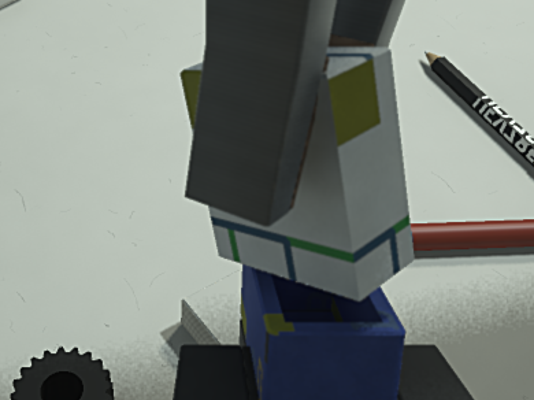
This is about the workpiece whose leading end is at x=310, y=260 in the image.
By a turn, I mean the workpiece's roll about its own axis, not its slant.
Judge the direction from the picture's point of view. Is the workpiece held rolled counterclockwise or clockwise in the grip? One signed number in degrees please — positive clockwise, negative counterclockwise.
21.9
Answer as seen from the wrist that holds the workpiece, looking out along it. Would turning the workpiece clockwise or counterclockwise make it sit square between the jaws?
counterclockwise
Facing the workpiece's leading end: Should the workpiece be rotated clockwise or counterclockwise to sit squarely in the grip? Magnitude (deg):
clockwise, 21.9°
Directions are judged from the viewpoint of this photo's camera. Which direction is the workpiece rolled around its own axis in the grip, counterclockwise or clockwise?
clockwise
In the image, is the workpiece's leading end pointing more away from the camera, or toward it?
away
